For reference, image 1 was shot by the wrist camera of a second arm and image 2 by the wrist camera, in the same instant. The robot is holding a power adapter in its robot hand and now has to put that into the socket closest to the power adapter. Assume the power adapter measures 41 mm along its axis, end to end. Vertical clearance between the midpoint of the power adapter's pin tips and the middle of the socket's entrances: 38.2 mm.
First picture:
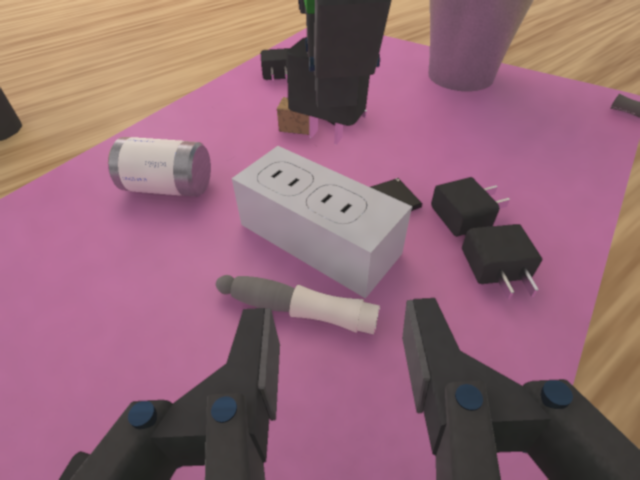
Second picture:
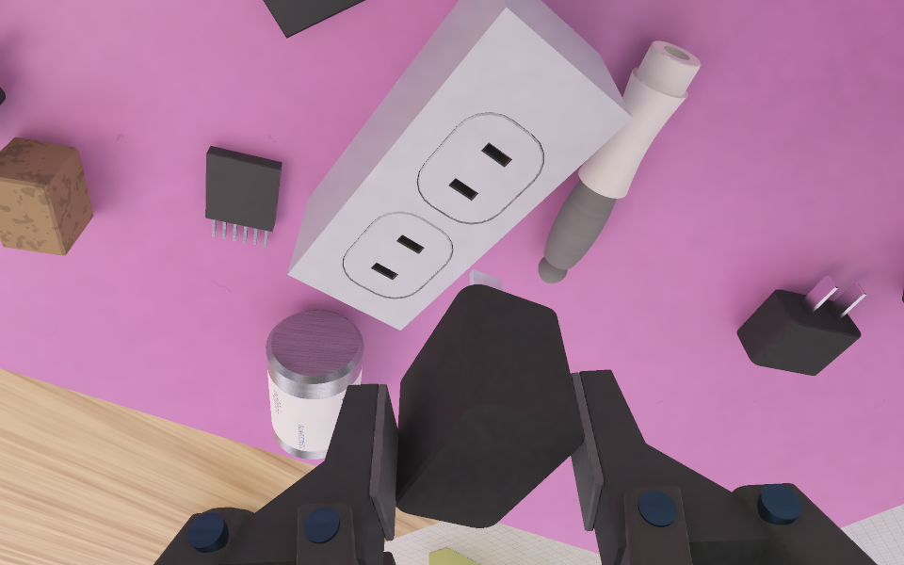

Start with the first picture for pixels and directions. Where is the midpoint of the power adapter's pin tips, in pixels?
(325, 137)
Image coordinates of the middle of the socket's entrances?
(336, 203)
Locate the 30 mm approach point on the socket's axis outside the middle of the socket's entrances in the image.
(337, 156)
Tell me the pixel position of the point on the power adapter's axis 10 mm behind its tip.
(326, 119)
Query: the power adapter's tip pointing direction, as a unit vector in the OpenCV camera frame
[-0.02, 0.69, 0.72]
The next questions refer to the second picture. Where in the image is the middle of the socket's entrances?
(479, 172)
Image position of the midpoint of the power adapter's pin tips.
(470, 296)
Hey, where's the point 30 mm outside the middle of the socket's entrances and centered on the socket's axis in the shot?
(488, 250)
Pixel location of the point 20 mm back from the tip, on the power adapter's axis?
(476, 371)
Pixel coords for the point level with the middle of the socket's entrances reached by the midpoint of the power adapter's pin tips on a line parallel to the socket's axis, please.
(463, 191)
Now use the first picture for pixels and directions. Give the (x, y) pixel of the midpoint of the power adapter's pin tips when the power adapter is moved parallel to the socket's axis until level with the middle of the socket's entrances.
(325, 198)
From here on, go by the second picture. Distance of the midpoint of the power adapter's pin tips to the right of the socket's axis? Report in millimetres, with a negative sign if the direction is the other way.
-4.4
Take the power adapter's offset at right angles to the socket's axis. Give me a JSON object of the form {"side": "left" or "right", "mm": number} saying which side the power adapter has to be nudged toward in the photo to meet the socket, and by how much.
{"side": "right", "mm": 4.4}
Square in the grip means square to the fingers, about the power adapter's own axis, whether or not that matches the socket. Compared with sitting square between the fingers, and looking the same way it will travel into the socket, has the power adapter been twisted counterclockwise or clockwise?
clockwise
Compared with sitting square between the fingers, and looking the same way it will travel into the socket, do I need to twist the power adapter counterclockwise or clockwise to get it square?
counterclockwise
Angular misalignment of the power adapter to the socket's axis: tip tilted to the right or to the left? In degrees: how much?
0.3° left
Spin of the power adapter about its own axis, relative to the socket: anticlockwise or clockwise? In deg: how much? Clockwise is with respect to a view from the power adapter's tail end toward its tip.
12.9° anticlockwise
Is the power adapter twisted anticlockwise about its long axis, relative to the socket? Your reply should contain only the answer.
yes
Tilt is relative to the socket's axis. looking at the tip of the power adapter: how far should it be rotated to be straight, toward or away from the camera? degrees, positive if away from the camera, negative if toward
-2.3°
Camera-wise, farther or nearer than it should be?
Farther
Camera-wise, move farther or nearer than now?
Nearer
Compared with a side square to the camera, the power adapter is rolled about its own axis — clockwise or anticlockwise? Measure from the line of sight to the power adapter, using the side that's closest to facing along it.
clockwise
